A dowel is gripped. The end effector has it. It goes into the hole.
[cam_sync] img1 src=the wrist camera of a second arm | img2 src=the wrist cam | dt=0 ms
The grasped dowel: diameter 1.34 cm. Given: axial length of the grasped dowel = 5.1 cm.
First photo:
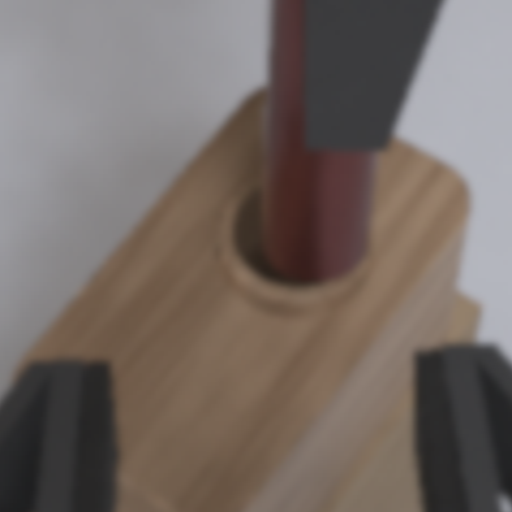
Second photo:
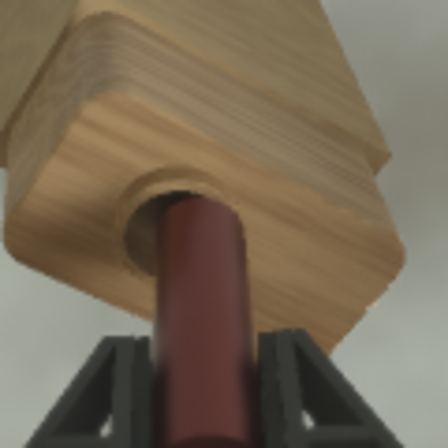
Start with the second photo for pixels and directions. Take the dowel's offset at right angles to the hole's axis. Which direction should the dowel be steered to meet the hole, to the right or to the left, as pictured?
It should be steered to the left.
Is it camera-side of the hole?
Yes.
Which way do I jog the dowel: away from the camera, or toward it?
away
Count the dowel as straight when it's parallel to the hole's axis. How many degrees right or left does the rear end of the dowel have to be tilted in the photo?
4° right.
